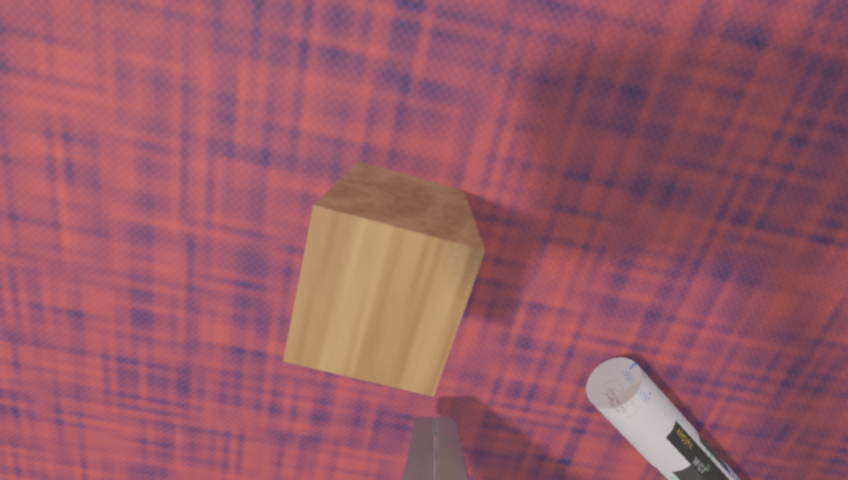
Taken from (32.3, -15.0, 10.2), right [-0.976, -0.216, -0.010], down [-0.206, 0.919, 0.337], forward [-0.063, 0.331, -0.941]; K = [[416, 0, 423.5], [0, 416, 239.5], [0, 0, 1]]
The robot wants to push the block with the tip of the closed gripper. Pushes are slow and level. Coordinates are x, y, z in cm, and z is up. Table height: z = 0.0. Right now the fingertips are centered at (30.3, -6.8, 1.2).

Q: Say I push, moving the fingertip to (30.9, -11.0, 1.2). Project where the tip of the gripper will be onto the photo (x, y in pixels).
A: (451, 278)

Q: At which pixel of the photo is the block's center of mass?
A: (389, 260)

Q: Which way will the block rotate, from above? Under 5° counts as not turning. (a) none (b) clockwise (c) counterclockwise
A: c

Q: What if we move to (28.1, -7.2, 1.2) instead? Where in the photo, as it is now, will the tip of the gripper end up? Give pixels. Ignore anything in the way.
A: (518, 423)

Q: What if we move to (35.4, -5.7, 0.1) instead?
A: (257, 390)
